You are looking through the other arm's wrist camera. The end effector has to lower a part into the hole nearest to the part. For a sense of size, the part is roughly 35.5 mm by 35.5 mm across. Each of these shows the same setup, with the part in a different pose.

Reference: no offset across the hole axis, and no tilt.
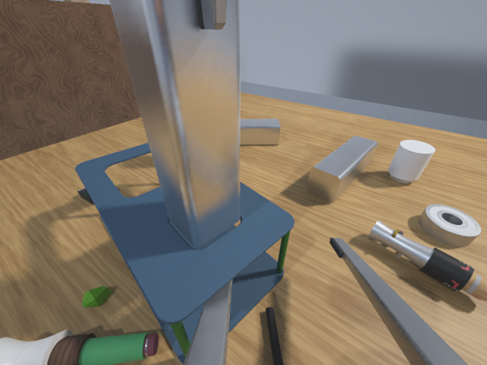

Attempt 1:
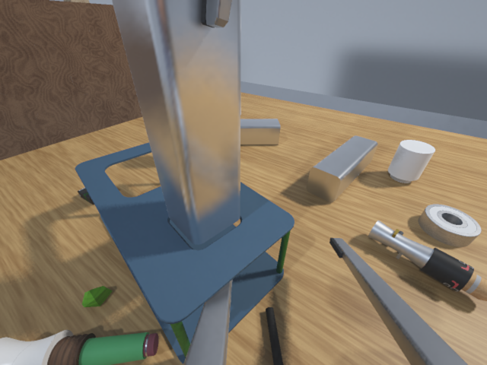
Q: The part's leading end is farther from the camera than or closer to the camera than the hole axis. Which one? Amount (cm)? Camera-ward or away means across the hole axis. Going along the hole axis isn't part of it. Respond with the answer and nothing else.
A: farther, 0.03 cm
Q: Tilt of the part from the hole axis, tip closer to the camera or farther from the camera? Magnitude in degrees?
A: 0 deg
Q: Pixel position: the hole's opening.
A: x=204, y=219
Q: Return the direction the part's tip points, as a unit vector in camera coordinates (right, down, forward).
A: [-0.02, 0.81, 0.58]
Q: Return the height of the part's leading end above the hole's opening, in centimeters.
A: 0.28 cm

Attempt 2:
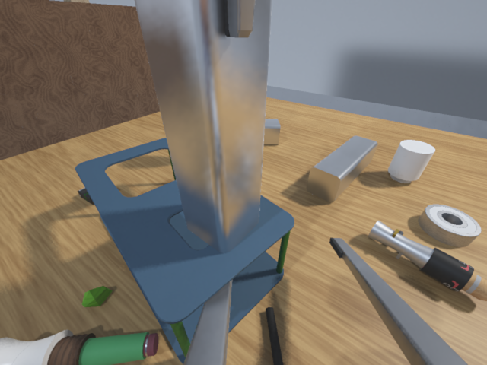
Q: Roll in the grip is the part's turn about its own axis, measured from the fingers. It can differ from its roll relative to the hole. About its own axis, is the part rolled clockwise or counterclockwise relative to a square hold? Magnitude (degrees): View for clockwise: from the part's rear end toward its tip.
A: counterclockwise, 22 deg
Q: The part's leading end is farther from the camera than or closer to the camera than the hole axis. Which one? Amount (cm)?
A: closer, 0.55 cm
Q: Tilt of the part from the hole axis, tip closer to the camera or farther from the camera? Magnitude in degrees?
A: farther, 1 deg
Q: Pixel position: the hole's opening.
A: x=204, y=219
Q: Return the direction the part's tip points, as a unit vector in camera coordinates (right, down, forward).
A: [0.00, 0.80, 0.60]
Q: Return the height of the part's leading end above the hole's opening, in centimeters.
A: 0.04 cm

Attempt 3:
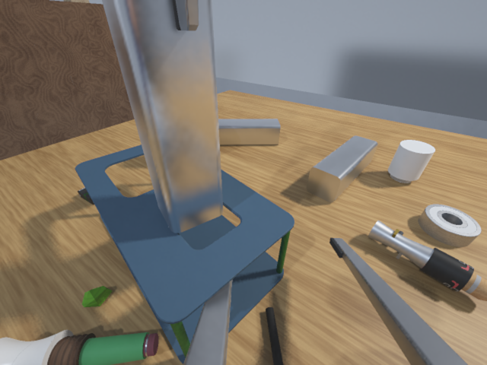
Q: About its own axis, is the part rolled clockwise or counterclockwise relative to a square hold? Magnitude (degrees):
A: clockwise, 9 deg
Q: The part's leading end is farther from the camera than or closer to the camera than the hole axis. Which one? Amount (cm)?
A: farther, 1.15 cm
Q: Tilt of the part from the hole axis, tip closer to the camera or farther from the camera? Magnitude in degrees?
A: closer, 2 deg
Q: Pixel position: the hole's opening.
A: x=204, y=219
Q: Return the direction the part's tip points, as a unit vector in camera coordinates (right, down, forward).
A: [-0.02, 0.83, 0.56]
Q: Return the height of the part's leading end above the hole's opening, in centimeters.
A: 0.14 cm

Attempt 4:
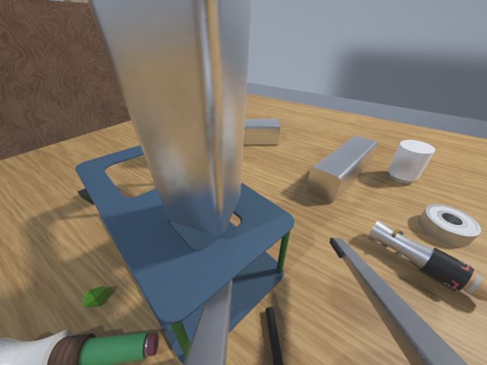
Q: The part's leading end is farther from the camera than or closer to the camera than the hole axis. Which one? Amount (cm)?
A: closer, 0.24 cm
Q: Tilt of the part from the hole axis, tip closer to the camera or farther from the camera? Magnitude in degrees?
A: farther, 11 deg
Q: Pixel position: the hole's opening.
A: x=204, y=219
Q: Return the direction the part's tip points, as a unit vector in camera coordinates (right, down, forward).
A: [-0.06, 0.68, 0.73]
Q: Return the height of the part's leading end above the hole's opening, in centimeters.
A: 1.49 cm

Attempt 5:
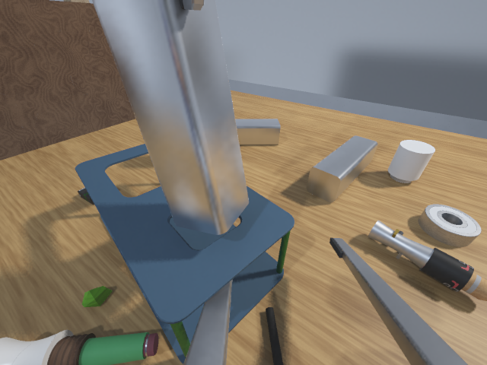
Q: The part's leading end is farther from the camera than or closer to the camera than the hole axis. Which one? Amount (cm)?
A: closer, 0.61 cm
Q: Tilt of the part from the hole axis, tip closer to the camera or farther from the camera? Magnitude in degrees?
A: closer, 11 deg
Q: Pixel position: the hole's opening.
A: x=204, y=219
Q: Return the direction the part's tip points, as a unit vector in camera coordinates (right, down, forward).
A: [0.15, 0.88, 0.45]
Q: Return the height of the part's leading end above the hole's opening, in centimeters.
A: 1.13 cm

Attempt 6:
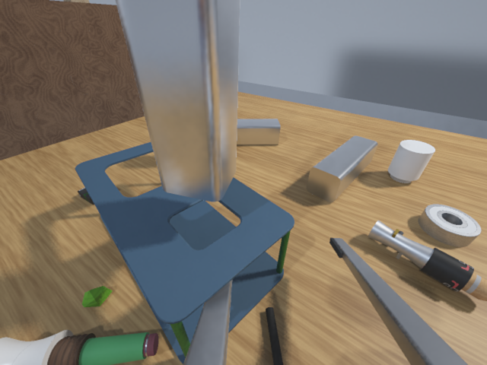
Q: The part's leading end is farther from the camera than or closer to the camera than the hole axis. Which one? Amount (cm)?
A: farther, 0.71 cm
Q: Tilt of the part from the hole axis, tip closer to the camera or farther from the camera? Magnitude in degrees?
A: farther, 3 deg
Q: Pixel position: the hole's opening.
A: x=204, y=219
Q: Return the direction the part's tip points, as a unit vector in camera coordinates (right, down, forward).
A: [-0.05, 0.78, 0.62]
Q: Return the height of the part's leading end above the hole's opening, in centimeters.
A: 2.75 cm

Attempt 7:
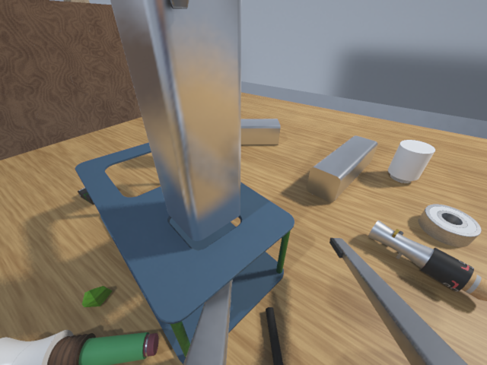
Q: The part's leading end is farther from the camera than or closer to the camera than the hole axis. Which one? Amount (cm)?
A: closer, 0.01 cm
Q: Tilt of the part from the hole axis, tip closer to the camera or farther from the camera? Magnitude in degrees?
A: 0 deg
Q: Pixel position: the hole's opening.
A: x=204, y=219
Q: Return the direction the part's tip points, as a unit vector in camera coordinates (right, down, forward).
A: [-0.02, 0.81, 0.59]
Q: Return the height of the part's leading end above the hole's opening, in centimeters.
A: 0.67 cm
